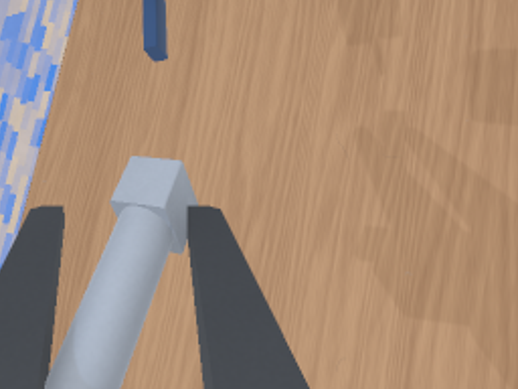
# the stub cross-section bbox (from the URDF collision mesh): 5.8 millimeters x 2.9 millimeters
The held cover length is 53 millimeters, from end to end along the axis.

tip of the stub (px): [155, 54]
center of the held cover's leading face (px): [165, 180]
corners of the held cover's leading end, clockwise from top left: [130, 154], [182, 159], [200, 206], [150, 200]
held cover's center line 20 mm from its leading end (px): [124, 283]
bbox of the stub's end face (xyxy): [142, 45, 168, 62]
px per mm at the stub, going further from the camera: 2.6
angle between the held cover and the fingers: 24.8°
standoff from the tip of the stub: 24 mm
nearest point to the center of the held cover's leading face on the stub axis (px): [159, 175]
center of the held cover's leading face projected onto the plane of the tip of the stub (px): [161, 62]
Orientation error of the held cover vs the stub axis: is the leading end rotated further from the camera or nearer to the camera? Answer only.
further
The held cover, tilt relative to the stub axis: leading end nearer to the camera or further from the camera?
further
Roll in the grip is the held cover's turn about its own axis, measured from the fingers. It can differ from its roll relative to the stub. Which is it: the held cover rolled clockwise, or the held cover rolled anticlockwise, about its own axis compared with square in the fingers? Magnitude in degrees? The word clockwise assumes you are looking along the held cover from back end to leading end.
18.9° anticlockwise
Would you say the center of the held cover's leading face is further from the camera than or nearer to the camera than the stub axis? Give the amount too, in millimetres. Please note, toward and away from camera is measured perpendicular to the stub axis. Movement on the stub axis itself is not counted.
3 mm further
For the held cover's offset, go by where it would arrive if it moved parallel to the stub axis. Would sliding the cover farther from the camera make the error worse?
Yes
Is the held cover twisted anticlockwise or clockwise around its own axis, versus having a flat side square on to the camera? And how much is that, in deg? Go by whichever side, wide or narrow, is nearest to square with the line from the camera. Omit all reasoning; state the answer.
28.5° anticlockwise
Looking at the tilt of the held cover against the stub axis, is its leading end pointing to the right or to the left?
right
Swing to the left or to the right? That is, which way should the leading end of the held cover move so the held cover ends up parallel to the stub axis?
left
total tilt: 27.2°
